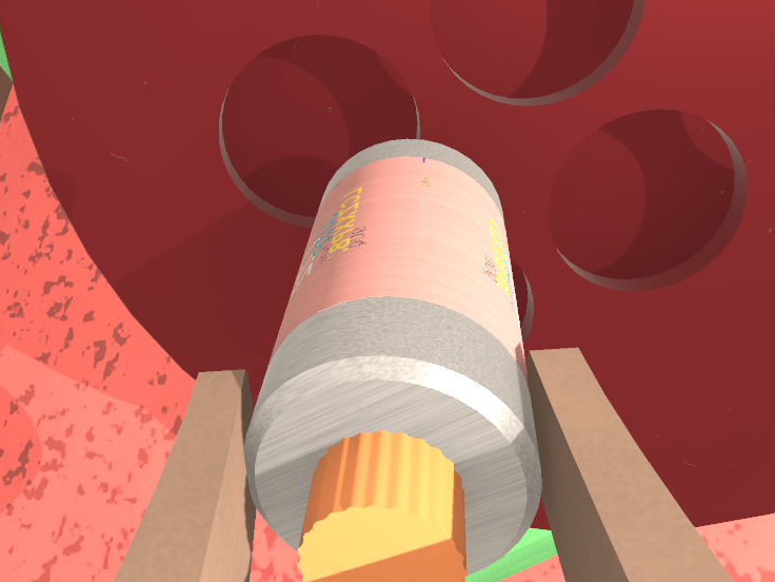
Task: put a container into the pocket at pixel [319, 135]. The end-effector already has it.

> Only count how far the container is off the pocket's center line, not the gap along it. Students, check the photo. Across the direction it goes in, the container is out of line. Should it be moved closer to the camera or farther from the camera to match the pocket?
Closer
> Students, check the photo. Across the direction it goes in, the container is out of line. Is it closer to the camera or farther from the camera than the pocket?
Farther
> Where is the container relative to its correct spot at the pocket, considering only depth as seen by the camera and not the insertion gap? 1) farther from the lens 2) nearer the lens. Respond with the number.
1
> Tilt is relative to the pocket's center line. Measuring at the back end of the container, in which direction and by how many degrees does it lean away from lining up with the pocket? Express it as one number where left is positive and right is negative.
+7.9°
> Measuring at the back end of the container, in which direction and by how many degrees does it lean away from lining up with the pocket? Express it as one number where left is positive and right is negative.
+7.9°
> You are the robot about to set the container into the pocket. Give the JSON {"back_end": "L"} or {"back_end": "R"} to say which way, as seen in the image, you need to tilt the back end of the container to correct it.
{"back_end": "R"}
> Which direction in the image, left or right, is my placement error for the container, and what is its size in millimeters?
Right, 17.2 mm
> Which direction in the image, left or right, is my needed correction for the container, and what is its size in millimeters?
Left, 17.2 mm
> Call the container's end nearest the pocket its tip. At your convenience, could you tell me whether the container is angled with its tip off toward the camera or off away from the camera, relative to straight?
Toward
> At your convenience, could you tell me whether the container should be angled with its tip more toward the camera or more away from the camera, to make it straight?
Away
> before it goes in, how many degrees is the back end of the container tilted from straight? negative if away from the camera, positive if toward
-2.3°
